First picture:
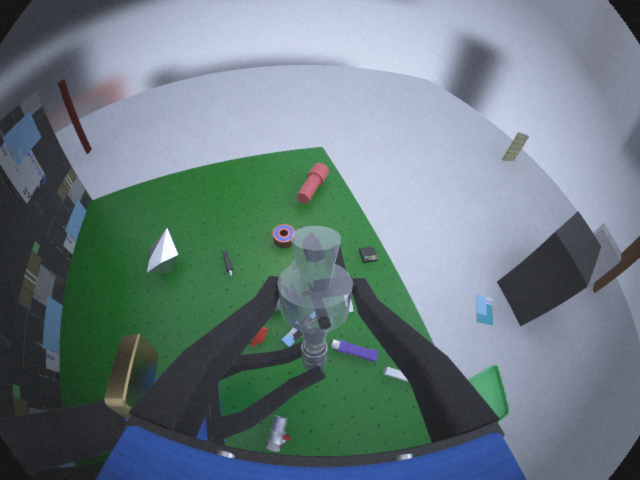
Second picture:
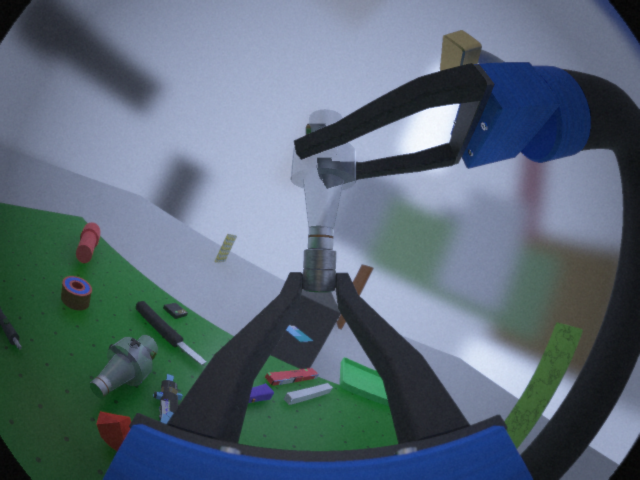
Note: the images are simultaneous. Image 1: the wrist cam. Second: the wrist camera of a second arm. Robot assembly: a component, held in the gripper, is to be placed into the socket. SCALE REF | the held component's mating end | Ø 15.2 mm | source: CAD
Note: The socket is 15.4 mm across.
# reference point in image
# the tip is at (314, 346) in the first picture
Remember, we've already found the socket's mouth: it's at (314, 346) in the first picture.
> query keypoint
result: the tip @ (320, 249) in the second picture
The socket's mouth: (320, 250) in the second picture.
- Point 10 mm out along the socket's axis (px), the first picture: (314, 338)
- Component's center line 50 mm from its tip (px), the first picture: (314, 298)
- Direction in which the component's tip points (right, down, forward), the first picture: [-0.02, 0.86, 0.50]
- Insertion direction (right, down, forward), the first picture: [-0.02, 0.86, 0.50]
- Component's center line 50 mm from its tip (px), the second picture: (323, 170)
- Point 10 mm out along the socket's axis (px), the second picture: (320, 233)
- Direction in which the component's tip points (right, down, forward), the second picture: [-0.04, 0.99, -0.12]
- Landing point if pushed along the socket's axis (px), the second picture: (320, 250)
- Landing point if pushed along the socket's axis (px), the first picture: (314, 346)
